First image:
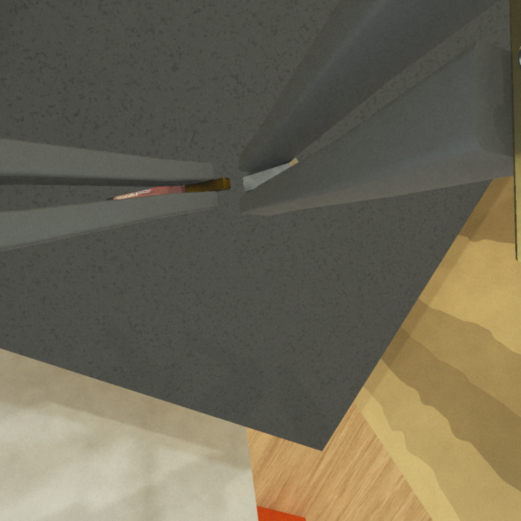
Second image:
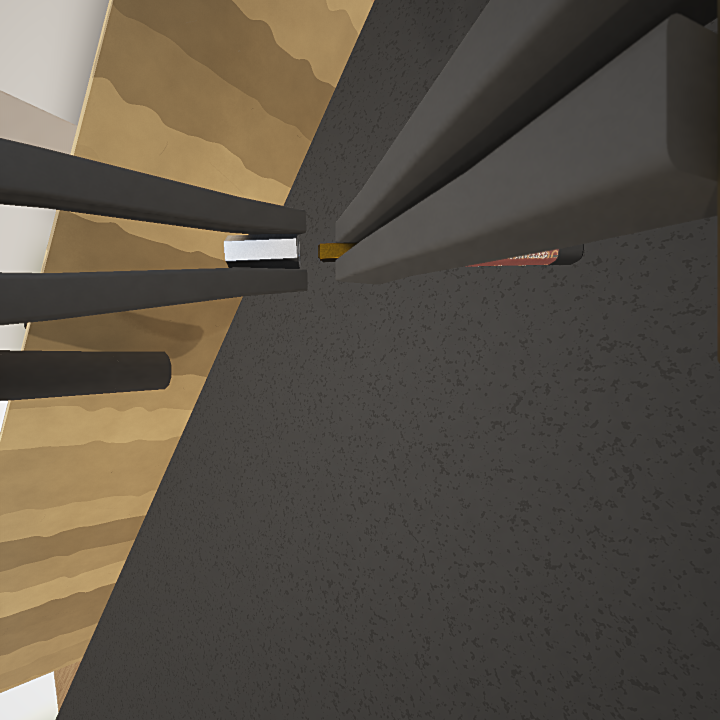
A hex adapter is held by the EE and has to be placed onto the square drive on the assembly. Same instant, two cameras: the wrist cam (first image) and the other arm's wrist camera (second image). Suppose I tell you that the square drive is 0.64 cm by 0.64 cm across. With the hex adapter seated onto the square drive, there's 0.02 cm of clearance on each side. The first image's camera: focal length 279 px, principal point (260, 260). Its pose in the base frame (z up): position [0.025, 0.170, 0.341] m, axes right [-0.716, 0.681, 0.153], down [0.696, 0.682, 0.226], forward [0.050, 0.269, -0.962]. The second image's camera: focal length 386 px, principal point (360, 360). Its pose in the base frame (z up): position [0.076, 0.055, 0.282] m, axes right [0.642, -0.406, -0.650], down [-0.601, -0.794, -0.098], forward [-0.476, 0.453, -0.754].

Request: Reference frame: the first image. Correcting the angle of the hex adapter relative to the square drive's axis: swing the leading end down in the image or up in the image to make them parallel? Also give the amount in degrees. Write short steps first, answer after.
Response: Leading end at (250, 186)
10 mm back along its center line: (265, 182)
If it were straight, that would be at (266, 183)
The difference has a component of 1.3 px up in the image
At about 1.87 px/mm, that's 1.3 / 1.87 = 0.7 mm
Its back end leans asin(0.7 / 10) = 4° that way, so its leading end points down in the image
Final answer: 4° up
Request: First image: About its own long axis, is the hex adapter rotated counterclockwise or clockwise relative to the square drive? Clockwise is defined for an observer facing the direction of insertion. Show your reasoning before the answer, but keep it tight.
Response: Across its leading end, its midline runs from (243, 178) to (258, 193)
Matched to the square drive, that would run from (242, 185) to (258, 186)
So it's rolled about 36° clockwise
Final answer: Clockwise
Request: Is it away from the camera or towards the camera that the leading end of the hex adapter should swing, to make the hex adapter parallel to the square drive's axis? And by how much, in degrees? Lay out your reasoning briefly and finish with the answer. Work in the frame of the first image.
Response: If it were straight, the hex adapter would be seen about 62° from end-on
It's seen about 55° from end-on
Its back end leans 62 - 55 = 7° towards the camera, so its leading end points away from the camera
Final answer: 7° towards
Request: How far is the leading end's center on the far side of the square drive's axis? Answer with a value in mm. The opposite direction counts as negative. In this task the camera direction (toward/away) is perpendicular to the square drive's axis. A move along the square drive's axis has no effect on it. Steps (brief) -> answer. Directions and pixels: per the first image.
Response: The first image: leading end at (250, 186), square drive at (228, 183)
The second image: leading end at (298, 251), square drive at (319, 253)
Let g be the gap along the axis, d the offset away from the first image's camera, and s the offset downward in the first image
s ≈ 4.1 mm
In the first image it looks 12.3 mm out along the axis: 0.84 g + 0.54 d - 0.01 s = 12.3
In the second image it looks 8.8 mm out along the axis: 0.98 g - 0.17 d - 0.08 s = 8.8
Solving: g = 10.5 mm, d = 6.6 mm
Final answer: 6.6
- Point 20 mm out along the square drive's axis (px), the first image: (259, 176)
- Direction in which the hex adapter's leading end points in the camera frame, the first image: [-0.81, 0.07, 0.59]
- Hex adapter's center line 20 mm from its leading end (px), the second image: (252, 252)
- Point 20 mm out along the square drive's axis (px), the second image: (272, 254)
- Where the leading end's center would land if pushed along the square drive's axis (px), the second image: (322, 250)
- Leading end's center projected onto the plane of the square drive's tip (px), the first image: (235, 189)
